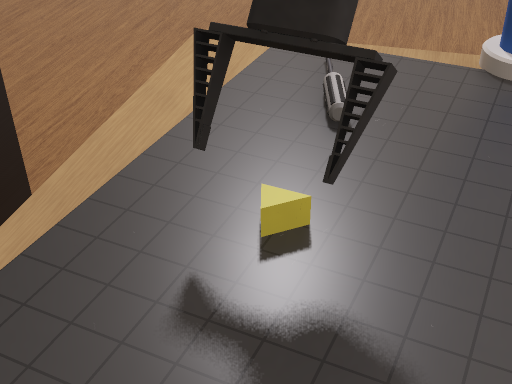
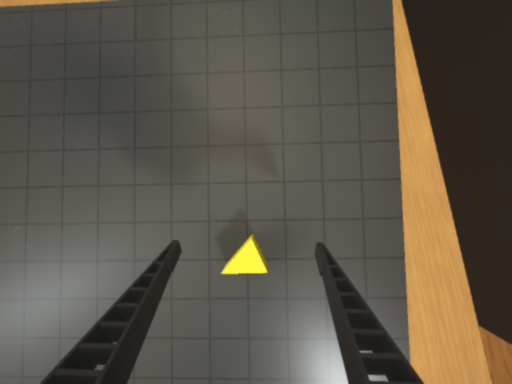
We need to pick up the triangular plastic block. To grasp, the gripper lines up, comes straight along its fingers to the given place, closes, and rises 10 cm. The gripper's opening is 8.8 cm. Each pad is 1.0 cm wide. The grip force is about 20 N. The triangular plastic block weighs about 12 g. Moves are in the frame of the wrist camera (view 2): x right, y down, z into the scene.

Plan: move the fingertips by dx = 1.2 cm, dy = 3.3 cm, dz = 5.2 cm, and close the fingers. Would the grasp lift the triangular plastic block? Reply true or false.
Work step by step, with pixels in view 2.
Open fingertips: (215, 266) and (311, 268)
Their height above the table: 0.5 cm
Way in: clear.
The fingers overlap it by 0.7 cm from their tips.
Width at the pads: 1.3 cm
Once gripped, the pads press on it about 25° from head-on.
Weight: about 12 g
Center of mass: (247, 257)
The pads can hold that.
Answer: true

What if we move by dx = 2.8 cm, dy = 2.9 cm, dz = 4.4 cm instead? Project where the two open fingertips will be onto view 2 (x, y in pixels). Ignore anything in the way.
(231, 265) and (333, 267)

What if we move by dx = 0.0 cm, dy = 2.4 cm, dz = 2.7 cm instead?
(193, 267) and (305, 269)

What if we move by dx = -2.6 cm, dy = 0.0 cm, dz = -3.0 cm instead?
(107, 261) and (279, 264)

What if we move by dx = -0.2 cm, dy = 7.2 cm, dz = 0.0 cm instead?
(177, 354) and (311, 358)
